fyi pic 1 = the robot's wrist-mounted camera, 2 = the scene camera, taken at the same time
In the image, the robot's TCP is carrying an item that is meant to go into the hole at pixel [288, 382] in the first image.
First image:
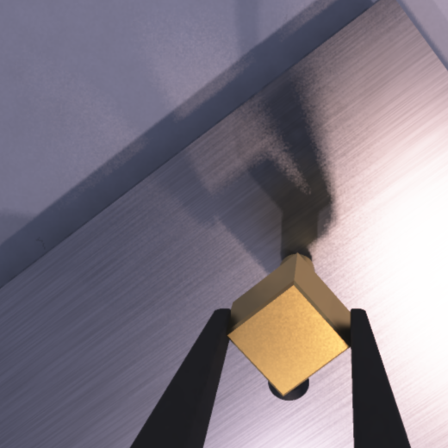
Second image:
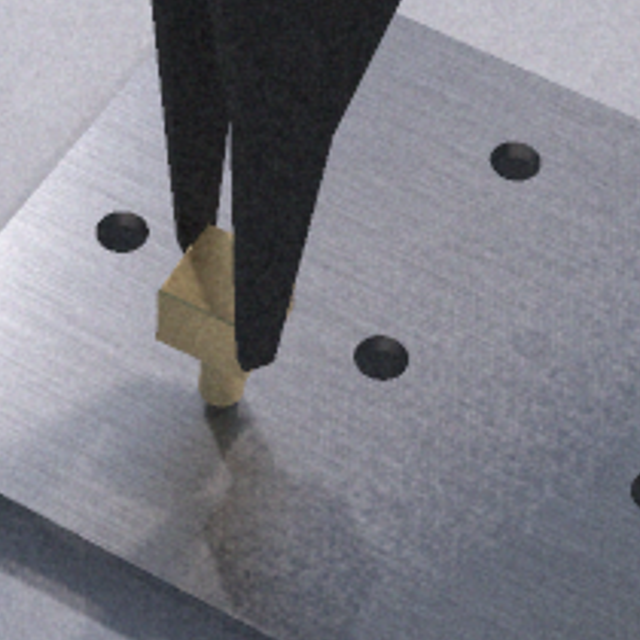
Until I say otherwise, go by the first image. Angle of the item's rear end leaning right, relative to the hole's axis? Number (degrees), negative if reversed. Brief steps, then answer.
Tip at [297, 268]
30 mm back along its center line: [288, 339]
If it were straight, that would be at [288, 339]
The difference has a component of 0.0 px left
At about 5.76 px/mm, that's 0.0 / 5.76 = 0.0 mm
Its rear end leans asin(0.0 / 30) = 0° that way
Final answer: 0

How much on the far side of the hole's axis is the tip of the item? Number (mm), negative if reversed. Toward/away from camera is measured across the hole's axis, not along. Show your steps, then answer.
The first image: tip at [297, 268], hole at [288, 382]
The second image: tip at [221, 391], hole at [381, 357]
Let g be the gap along the axis, d the offset away from the first image's camera, and s the offset to the right in the first image
s ≈ -1.0 mm
In the first image it looks -22.9 mm out along the axis: 0.52 g + 0.85 d = -22.9
In the second image it looks -25.0 mm across the axis (right is positive): 0.91 d - 0.41 s = -25.0
Solving: g = 1.6 mm, d = -27.9 mm
Final answer: -27.9
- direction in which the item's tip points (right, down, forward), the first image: [0.00, -0.25, 0.97]
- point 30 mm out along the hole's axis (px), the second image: [396, 245]
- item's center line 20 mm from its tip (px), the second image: [225, 317]
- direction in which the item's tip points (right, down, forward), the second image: [-0.05, 0.64, 0.76]
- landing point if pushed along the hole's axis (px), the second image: [220, 396]
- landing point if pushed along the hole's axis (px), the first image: [297, 265]
